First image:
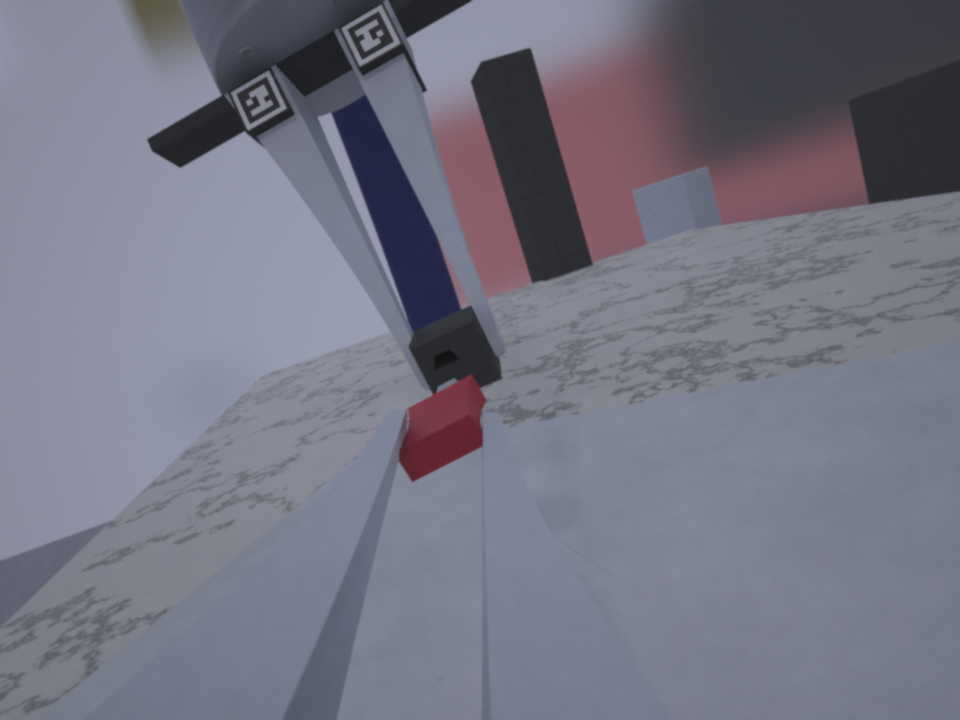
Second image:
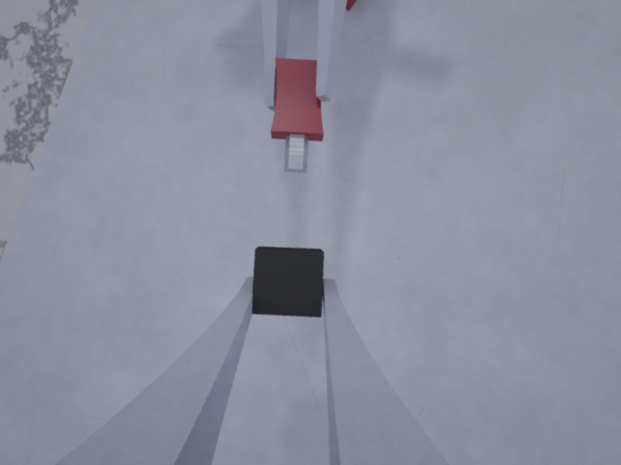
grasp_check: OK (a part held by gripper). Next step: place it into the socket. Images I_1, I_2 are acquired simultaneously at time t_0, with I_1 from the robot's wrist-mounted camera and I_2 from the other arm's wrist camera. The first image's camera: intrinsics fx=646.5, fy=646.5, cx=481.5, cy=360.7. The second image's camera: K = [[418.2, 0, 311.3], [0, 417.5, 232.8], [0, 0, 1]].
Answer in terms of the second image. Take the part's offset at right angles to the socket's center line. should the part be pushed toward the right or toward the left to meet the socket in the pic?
toward the right
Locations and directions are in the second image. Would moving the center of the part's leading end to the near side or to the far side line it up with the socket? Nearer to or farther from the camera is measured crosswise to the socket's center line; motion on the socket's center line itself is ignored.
Near side
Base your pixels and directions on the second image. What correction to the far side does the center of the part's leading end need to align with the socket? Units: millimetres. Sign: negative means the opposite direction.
-1
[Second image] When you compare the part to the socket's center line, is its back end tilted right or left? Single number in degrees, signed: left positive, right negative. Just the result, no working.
0
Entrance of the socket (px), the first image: [444, 358]
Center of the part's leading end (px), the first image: [449, 387]
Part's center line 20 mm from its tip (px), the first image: [445, 414]
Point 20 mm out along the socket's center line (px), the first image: [440, 378]
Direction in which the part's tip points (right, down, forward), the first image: [0.00, -0.28, 0.96]
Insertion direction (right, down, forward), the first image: [0.00, -0.28, 0.96]
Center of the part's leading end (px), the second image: [295, 170]
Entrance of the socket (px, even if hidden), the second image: [298, 249]
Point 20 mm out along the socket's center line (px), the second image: [301, 192]
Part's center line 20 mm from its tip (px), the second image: [298, 116]
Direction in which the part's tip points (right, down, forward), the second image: [-0.05, 0.99, -0.13]
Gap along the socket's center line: 28 mm
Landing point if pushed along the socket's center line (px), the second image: [291, 249]
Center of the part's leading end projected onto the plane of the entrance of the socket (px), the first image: [453, 358]
